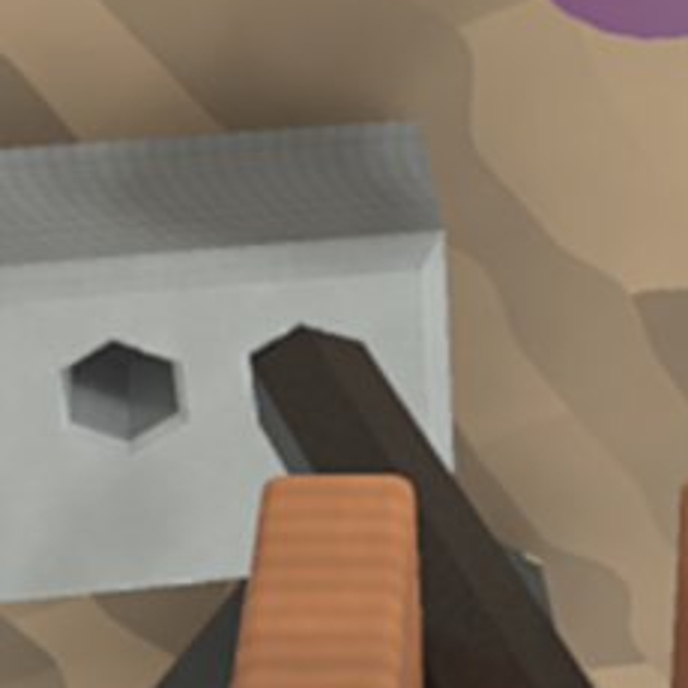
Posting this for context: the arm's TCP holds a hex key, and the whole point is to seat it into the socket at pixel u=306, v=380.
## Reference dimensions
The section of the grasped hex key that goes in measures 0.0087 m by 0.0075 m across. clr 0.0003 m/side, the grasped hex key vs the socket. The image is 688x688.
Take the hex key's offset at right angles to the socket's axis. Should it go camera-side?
No.
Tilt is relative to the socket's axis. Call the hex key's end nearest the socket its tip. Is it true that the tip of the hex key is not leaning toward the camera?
Yes
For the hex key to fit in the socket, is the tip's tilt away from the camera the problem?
Yes
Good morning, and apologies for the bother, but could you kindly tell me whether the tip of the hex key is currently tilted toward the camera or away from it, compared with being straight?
Away
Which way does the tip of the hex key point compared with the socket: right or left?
Left
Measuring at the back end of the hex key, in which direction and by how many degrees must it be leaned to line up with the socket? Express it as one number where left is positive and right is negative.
+14°
